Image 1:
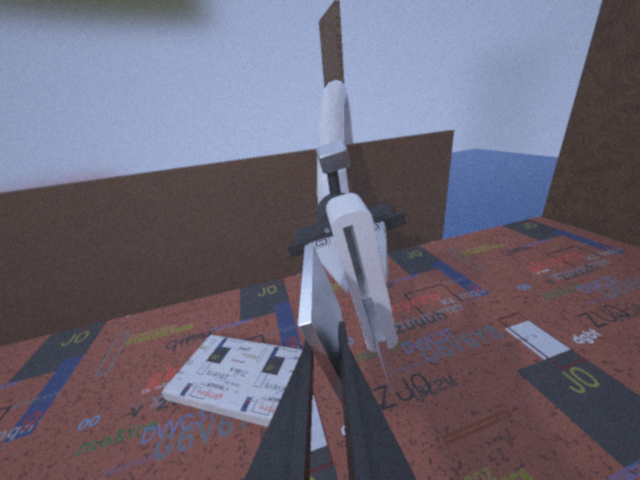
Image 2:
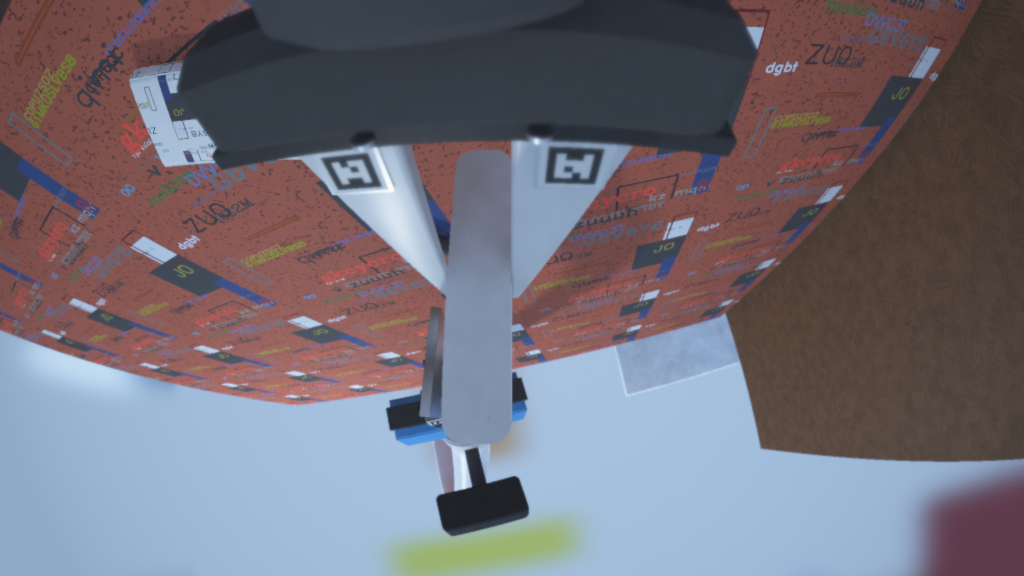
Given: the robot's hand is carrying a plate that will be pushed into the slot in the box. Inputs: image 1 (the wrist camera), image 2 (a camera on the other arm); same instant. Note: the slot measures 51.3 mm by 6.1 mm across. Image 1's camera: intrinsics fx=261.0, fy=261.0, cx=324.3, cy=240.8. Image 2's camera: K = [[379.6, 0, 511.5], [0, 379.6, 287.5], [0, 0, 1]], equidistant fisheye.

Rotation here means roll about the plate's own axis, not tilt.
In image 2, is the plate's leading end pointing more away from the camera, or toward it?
toward
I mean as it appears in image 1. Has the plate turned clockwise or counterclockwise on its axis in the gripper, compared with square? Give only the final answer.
counterclockwise
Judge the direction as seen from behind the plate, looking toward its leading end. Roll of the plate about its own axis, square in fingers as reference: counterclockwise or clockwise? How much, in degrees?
18 deg counterclockwise
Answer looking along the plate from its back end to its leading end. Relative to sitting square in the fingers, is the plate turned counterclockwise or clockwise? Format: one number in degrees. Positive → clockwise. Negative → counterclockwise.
-18
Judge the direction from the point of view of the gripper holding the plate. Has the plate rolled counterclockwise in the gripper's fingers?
yes
